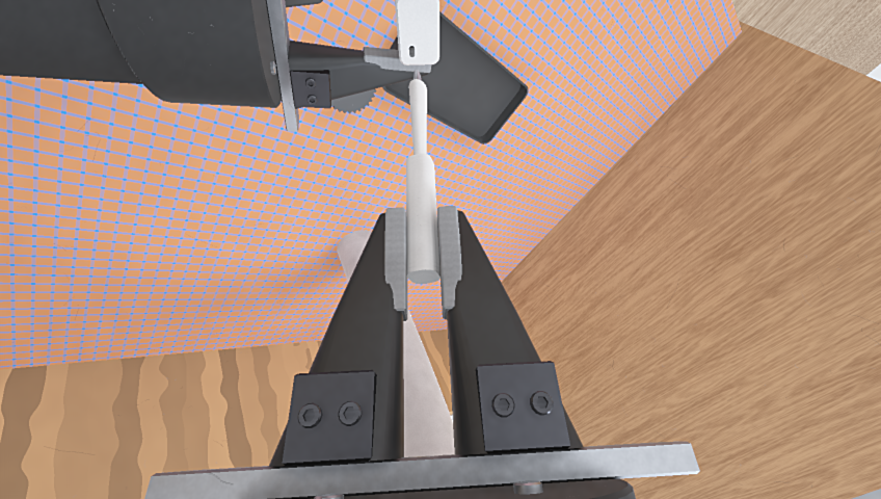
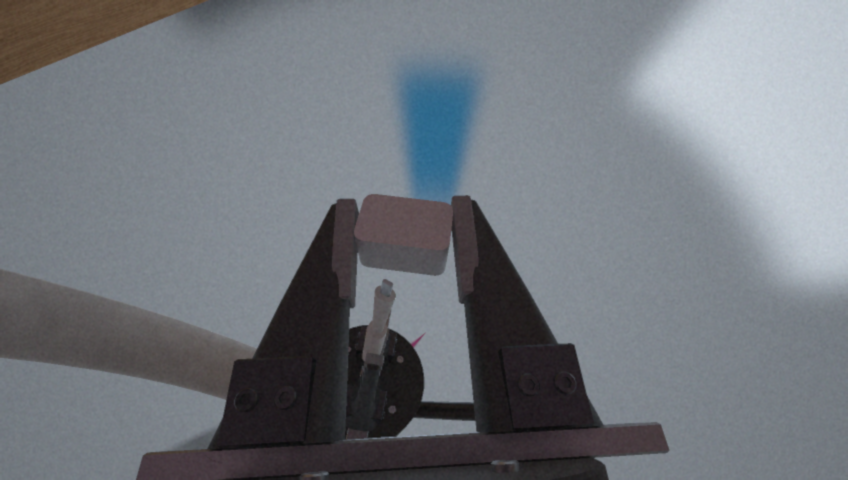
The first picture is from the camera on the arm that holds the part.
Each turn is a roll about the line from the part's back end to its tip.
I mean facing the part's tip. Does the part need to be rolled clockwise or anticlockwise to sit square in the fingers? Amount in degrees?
Anticlockwise, 18°
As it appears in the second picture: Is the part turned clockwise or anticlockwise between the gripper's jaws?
Clockwise
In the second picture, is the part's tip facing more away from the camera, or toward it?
Toward
